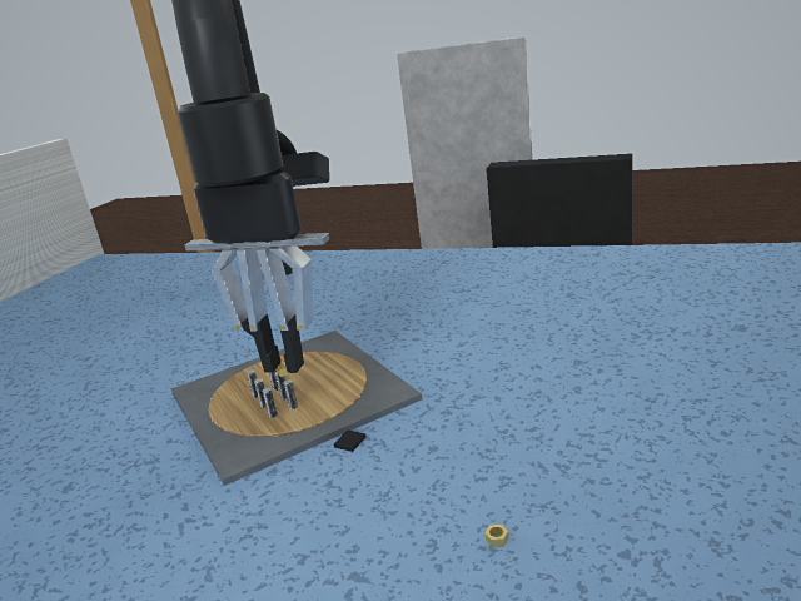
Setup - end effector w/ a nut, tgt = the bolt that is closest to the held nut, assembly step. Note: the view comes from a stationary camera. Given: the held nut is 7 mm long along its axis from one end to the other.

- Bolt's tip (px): (287, 381)
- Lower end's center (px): (286, 372)
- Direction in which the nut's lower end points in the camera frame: [0.37, 0.88, 0.29]
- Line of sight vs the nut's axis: 71.5°
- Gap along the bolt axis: 8.8 mm
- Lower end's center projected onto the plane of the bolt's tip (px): (288, 381)
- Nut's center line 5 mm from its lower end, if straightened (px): (285, 367)
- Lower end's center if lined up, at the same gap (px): (285, 373)
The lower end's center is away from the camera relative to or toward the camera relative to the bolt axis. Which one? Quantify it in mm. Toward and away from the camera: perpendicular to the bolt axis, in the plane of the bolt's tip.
Hard to tell from this view: somewhere between 8.0 mm toward and 3.0 mm away. I'd look again from closer, or from another side.
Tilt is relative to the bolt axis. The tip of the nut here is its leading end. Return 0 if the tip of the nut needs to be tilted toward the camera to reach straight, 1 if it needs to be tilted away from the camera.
1
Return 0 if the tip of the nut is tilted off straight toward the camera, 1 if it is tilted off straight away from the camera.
0
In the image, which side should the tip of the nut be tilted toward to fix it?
Left
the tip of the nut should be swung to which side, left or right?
left
